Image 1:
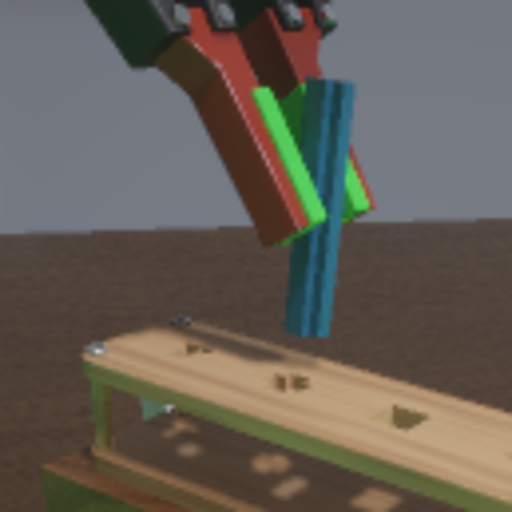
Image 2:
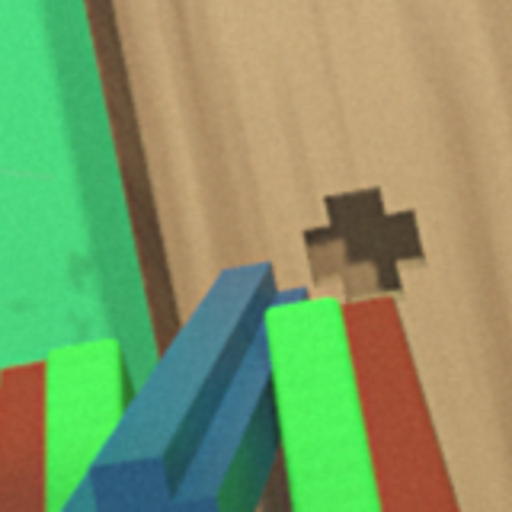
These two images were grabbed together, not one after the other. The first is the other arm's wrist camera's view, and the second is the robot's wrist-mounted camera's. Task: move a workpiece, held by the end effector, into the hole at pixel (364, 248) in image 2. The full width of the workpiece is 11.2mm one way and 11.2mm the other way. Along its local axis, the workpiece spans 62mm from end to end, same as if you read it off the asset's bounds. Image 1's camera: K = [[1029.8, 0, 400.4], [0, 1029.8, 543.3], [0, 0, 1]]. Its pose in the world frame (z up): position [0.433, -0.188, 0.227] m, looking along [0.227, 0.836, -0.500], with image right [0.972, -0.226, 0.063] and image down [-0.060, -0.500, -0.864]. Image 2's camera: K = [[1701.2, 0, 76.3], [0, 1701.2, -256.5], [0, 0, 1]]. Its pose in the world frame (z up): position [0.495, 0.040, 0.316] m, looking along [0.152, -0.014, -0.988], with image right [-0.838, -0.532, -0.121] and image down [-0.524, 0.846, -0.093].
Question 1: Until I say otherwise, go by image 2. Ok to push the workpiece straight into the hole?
No. Swing the workpiece's back end 6° right, pivoting on its tip. Move the workpiece 11.1 mm right and 5.5 mm toward the top of the picture. Then push it straight in.
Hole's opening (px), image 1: (287, 382)
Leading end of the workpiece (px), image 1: (306, 332)
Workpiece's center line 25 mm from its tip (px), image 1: (315, 236)
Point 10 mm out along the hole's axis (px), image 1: (287, 346)
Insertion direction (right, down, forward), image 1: [-0.06, 0.86, 0.50]
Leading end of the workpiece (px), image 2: (259, 320)
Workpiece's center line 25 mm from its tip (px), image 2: (223, 389)
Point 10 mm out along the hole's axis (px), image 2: (368, 268)
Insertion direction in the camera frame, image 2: [0.12, 0.09, 0.99]
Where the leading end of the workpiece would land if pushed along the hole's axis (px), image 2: (260, 298)
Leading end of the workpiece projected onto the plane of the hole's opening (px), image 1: (305, 367)
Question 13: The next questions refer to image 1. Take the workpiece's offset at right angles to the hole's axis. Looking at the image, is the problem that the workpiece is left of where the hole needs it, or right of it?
It's right of it.
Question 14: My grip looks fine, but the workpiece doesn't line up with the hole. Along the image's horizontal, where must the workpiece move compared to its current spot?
To the left of it.
